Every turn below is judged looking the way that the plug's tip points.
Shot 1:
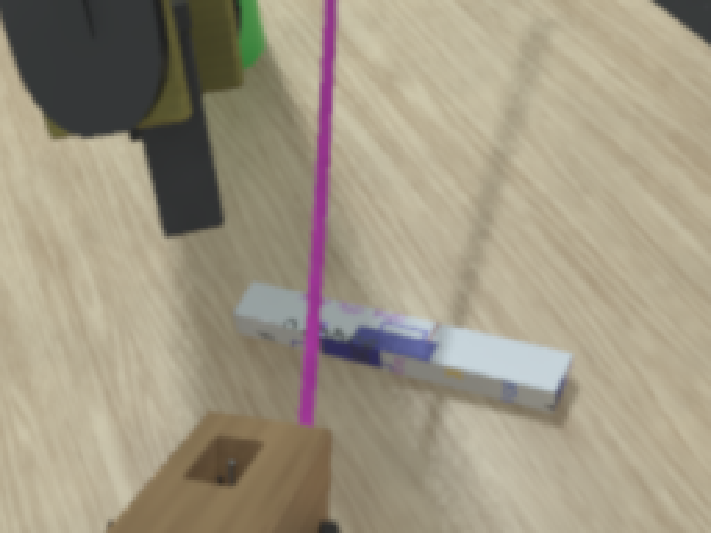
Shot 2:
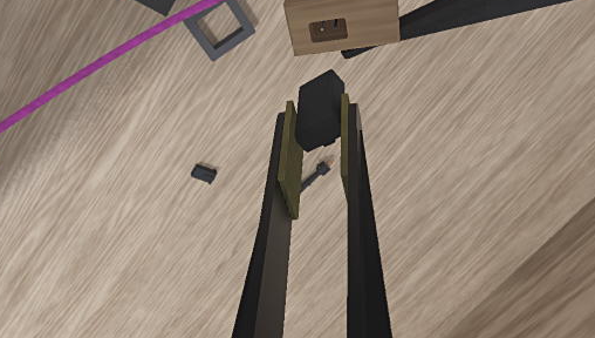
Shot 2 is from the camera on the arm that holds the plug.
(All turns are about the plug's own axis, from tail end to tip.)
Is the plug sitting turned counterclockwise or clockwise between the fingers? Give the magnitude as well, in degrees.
counterclockwise, 25°
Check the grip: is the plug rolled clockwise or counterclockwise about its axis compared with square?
counterclockwise
